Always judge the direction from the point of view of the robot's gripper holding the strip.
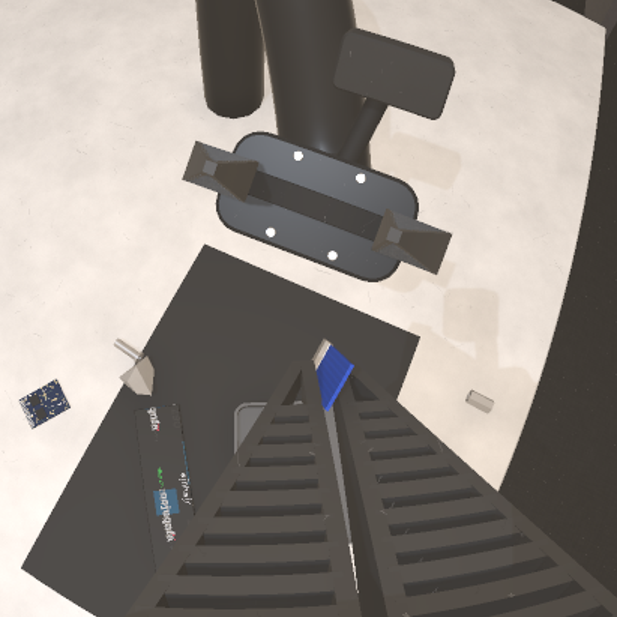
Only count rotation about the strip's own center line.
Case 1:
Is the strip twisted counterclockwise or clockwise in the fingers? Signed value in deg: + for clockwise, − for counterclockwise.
30
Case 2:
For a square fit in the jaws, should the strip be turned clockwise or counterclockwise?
counterclockwise
